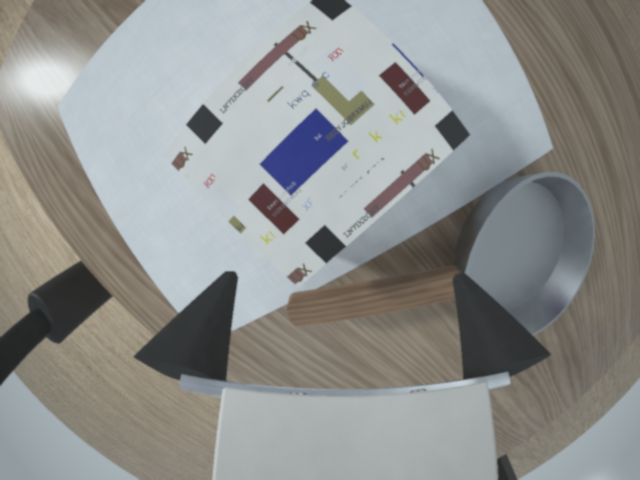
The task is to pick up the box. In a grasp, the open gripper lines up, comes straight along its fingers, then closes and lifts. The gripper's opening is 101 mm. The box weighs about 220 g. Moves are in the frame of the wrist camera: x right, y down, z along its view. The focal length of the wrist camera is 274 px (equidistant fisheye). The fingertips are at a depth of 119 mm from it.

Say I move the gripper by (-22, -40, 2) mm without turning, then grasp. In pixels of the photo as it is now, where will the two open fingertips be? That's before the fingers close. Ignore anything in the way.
(196, 189) and (408, 189)

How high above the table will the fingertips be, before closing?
77 mm

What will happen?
The fingers miss it, and close on air.

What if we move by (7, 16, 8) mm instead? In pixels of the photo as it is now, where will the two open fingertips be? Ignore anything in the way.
(256, 306) and (456, 305)

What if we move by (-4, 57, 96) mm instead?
(270, 327) and (391, 329)

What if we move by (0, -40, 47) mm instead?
(259, 200) and (419, 203)
